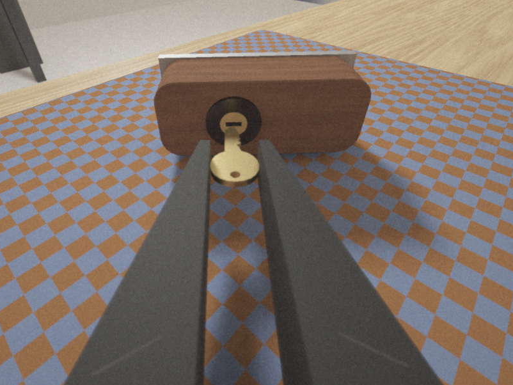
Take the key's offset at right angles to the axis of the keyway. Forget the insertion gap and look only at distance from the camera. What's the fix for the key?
Move it away from the camera.
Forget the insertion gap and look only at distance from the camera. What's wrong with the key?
Too close to the camera.
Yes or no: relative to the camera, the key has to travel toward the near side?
No
